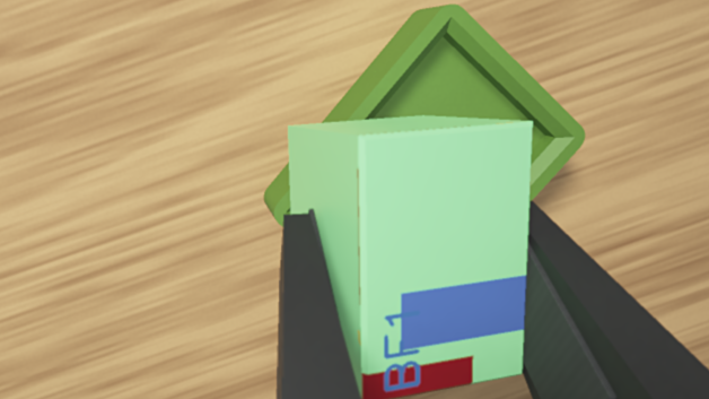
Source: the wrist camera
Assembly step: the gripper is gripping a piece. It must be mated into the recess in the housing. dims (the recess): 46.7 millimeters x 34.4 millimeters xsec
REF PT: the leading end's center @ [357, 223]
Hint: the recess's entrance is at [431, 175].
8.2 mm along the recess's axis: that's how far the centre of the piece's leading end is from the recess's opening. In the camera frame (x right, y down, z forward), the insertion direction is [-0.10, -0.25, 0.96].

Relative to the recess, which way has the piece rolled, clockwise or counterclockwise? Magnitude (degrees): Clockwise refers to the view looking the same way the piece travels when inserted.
42.0° counterclockwise

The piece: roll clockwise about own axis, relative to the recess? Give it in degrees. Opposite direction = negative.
-42.0

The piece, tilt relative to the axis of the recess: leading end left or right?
left

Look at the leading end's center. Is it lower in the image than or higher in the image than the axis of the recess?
lower

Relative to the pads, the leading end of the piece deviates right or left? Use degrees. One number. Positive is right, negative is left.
-11.4

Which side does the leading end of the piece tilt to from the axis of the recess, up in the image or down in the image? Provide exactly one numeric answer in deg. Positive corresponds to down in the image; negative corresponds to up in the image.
+4.2

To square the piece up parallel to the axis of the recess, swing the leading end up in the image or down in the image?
up
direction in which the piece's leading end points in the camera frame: [-0.23, -0.17, 0.96]
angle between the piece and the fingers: 35.6°
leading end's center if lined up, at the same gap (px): [449, 183]
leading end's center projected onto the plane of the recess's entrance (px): [344, 212]
